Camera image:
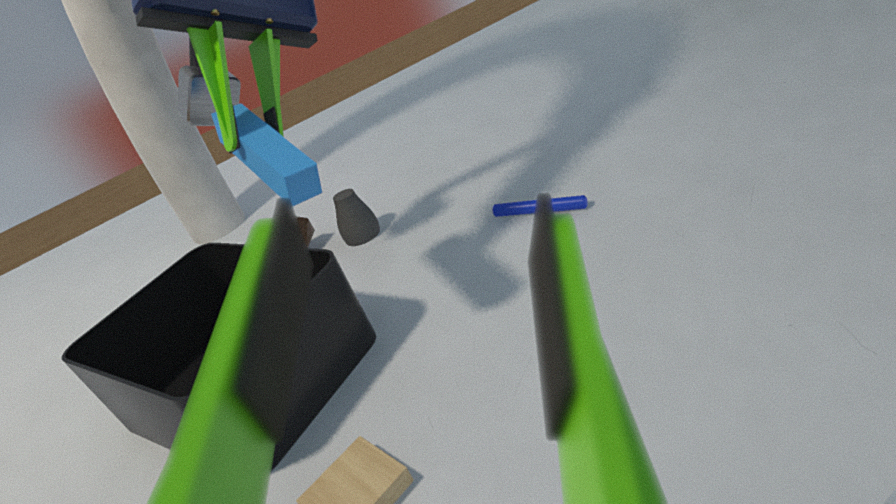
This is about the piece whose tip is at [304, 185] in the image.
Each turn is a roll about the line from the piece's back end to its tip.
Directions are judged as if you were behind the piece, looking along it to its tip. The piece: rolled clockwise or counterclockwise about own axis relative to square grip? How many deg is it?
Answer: Clockwise, 22°

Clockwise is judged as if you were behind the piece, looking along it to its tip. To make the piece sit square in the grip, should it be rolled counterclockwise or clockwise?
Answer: Counterclockwise
